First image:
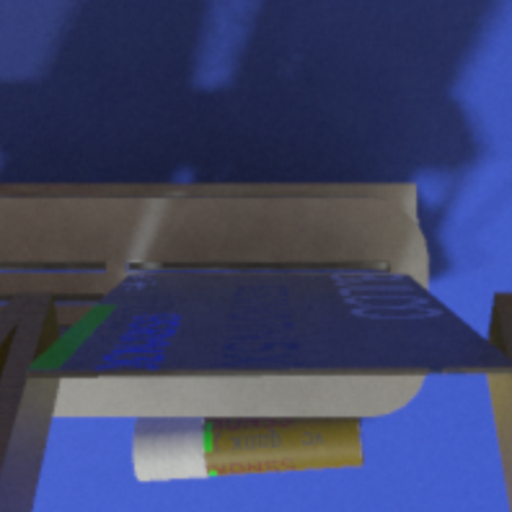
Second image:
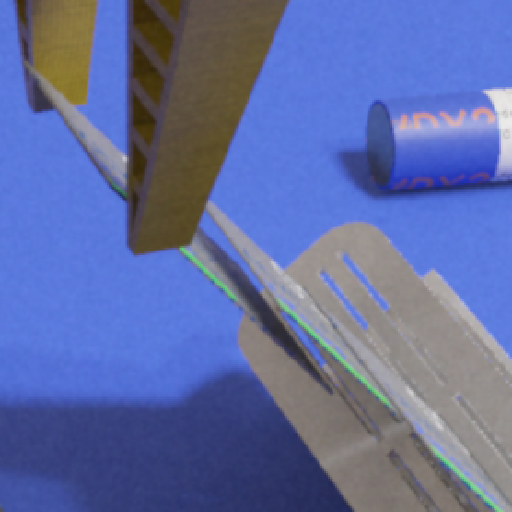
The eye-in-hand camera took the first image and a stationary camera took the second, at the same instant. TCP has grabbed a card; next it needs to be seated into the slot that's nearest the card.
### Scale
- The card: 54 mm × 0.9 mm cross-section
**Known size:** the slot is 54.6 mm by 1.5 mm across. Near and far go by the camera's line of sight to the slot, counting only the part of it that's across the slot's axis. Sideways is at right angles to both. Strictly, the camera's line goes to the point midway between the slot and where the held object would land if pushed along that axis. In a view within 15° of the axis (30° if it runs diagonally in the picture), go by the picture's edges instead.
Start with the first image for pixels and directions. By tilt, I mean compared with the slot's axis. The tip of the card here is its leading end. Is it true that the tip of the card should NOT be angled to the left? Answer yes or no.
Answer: yes
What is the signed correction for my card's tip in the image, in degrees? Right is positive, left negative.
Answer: 2°
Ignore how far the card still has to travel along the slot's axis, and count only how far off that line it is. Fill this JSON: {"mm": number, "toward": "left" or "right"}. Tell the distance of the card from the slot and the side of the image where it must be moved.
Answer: {"mm": 2.8, "toward": "left"}
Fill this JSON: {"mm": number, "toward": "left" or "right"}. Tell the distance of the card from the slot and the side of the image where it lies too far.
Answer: {"mm": 2.8, "toward": "right"}
